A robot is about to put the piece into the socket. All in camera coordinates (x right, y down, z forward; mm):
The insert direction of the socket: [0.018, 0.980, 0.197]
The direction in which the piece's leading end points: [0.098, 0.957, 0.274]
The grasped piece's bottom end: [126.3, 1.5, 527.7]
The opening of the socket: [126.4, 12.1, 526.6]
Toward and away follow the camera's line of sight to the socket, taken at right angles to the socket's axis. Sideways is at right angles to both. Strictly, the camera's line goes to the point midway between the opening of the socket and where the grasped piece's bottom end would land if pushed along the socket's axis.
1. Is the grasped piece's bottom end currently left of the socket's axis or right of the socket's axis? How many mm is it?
left, 1 mm
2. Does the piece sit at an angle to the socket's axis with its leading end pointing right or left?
right
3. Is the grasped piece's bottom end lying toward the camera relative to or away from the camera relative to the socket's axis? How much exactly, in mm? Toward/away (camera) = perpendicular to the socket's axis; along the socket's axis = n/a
away, 3 mm
